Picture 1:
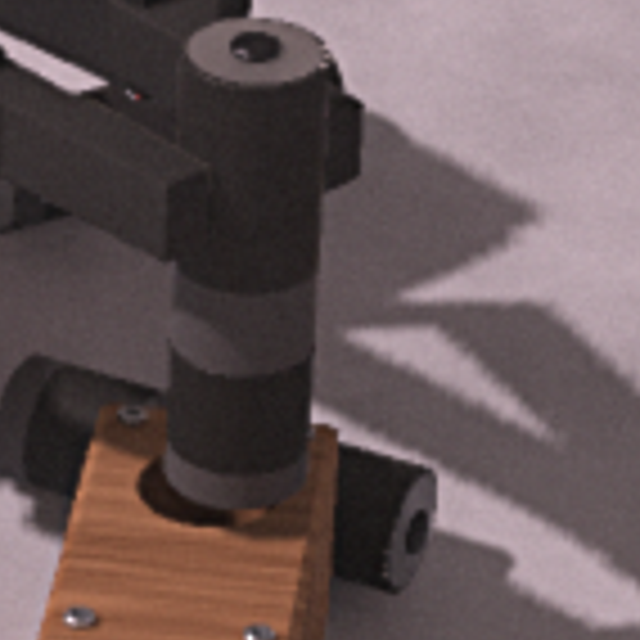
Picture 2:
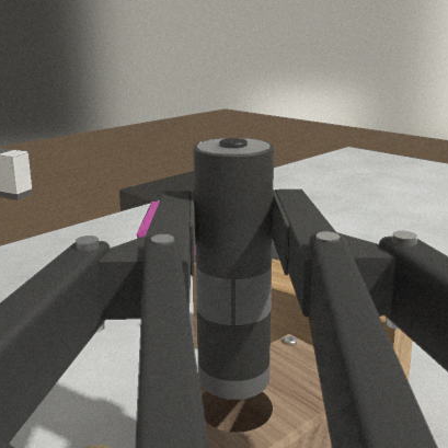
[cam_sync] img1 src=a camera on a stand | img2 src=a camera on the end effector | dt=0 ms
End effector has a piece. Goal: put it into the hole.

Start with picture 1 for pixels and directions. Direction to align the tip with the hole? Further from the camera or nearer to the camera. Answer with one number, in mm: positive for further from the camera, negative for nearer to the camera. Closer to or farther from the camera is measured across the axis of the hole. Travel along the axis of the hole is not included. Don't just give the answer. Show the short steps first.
Picture 1: tip at [236, 471], hole at [208, 486]
Picture 2: tip at [233, 377], hole at [235, 406]
Let g be the gap along the axis, d the offset away from picture 1's camera, and s the offset to the right in picture 1
s ≈ 4.0 mm
In picture 1 it looks 2.4 mm out along the axis: 0.83 g + 0.56 d = 2.4
In picture 2 it looks 7.8 mm out along the axis: 0.79 g - 0.46 d + 0.4 s = 7.8
Solving: g = 5.6 mm, d = -3.9 mm
So: 3.9

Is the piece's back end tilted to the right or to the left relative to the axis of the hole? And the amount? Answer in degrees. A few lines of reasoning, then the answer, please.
Tip at [236, 471]
50 mm back along its center line: [249, 176]
If it were straight, that would be at [249, 176]
The difference has a component of 0.0 px to the left
At about 7.11 px/mm, that's 0.0 / 7.11 = 0.0 mm
Its back end leans asin(0.0 / 50) = 0° that way
So: 0°

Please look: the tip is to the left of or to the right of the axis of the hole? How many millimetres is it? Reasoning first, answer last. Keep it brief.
Tip at [236, 471], hole at [208, 486]
Gap along the axis ≈ 5.6 mm
Pushed straight in, it lands at [234, 503]
Its miss has a component of 27.1 px to the right
Scale that way ≈ 6.74 px/mm
Offset = 27.1 / 6.74 = 4.0 mm
So: right, 4.0 mm
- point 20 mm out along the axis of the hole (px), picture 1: [213, 373]
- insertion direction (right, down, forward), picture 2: [0.02, 0.96, 0.28]
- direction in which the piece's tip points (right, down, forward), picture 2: [0.02, 0.96, 0.28]
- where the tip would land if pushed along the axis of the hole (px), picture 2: [233, 393]
